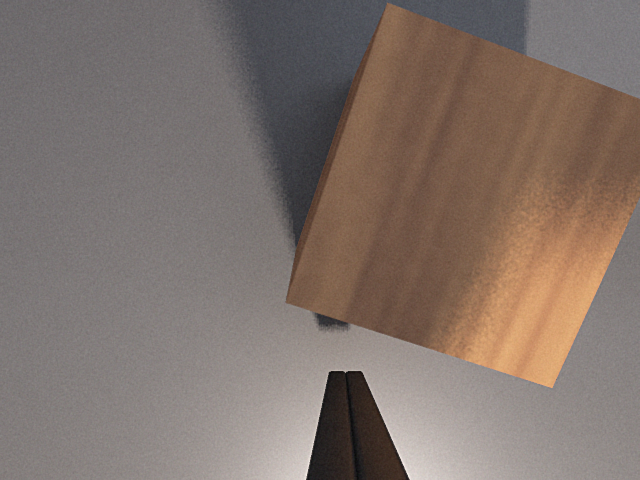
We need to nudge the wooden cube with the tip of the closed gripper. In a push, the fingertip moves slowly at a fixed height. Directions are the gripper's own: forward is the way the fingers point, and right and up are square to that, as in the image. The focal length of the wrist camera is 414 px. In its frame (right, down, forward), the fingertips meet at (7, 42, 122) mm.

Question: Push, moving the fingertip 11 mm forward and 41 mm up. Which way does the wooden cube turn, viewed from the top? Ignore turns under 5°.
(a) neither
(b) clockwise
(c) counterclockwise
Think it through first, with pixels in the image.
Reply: The push goes from (344, 383) to (348, 242).
In the image, it goes mostly up.
The center of mass is at (432, 200). Projected to the push's height, it's at (415, 196).
The push's line passes left of the center of mass.
Pushing up, left of the center of mass, turns it clockwise.
Answer: b
